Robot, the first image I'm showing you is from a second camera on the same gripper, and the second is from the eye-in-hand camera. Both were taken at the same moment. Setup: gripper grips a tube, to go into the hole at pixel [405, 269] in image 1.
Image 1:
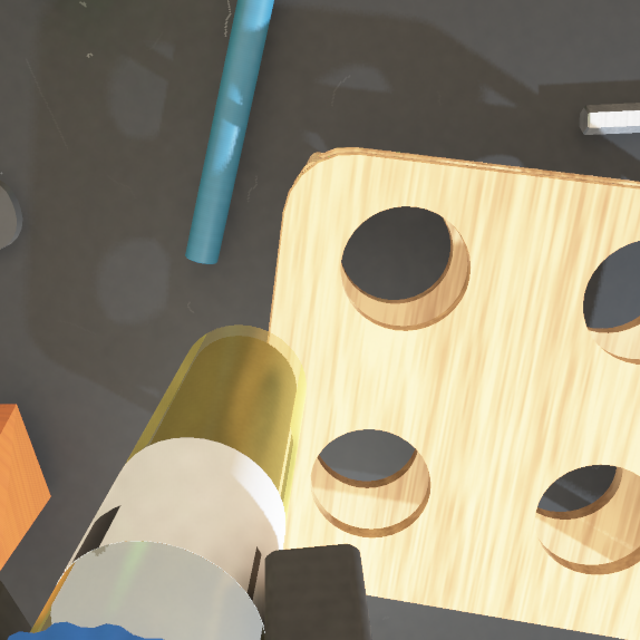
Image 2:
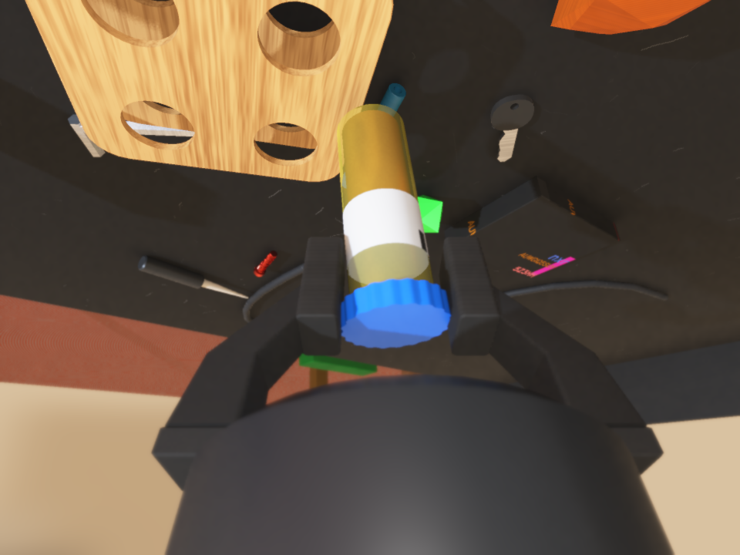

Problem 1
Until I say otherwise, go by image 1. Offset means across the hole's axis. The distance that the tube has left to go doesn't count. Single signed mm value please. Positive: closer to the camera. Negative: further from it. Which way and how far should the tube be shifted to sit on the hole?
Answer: 22.2
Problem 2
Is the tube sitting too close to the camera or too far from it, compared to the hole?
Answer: Too far
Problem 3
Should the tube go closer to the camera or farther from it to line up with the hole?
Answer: Closer
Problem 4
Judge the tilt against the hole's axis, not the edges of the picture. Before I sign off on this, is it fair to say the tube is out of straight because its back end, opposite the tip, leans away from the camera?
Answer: Yes
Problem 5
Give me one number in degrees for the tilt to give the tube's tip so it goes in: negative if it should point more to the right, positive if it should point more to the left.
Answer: +2°
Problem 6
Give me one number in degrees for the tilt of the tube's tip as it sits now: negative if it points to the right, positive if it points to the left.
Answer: -2°
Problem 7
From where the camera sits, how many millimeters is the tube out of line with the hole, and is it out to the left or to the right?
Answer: 31.9 mm, to the left
